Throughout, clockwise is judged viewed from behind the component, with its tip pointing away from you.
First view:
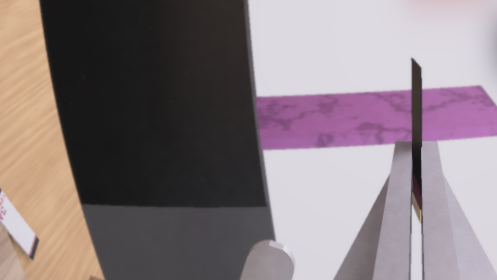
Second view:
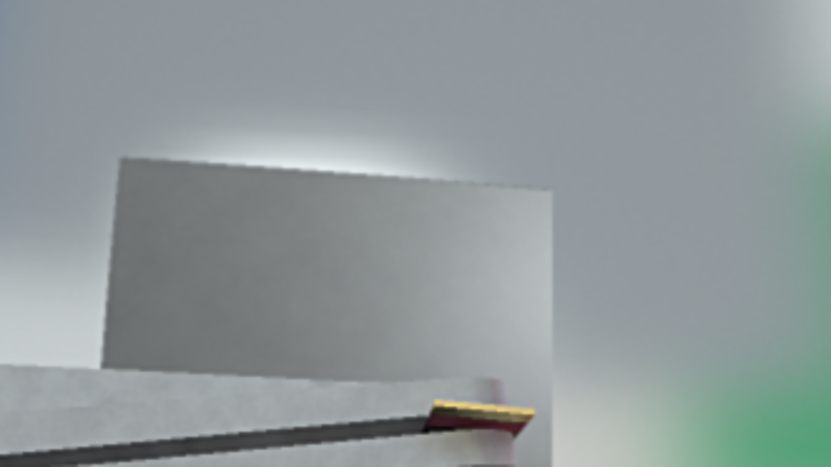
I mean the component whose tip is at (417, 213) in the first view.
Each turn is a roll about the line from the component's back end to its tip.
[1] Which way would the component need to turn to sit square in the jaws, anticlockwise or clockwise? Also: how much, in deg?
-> Clockwise, 11°

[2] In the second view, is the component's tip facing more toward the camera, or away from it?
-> Toward
